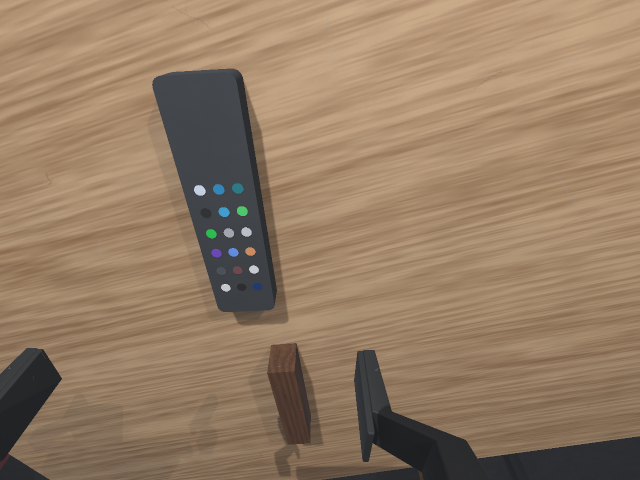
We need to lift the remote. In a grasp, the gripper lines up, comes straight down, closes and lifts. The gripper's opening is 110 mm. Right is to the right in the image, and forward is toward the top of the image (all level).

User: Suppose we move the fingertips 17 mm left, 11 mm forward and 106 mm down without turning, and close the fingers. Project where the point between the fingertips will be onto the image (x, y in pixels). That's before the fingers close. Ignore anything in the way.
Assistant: [223, 206]

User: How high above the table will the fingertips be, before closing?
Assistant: 27 mm

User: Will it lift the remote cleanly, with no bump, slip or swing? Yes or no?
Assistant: No

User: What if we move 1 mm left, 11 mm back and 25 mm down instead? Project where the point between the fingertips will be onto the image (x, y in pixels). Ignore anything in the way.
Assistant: [223, 333]

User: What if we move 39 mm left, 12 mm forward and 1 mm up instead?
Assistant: [84, 345]
